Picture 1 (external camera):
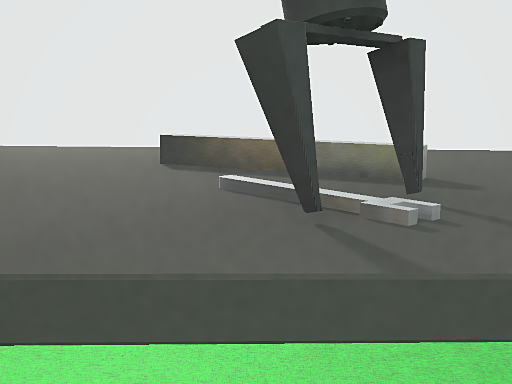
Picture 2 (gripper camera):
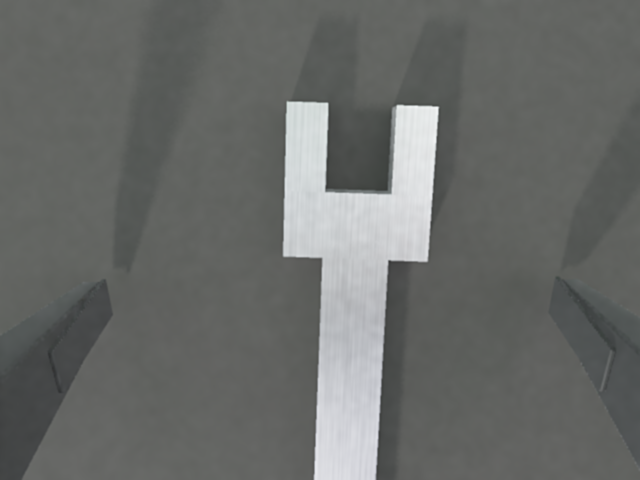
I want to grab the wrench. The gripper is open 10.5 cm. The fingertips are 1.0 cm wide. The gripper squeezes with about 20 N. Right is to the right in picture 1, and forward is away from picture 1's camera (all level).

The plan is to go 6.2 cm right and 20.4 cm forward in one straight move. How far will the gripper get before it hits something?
About 4.6 cm
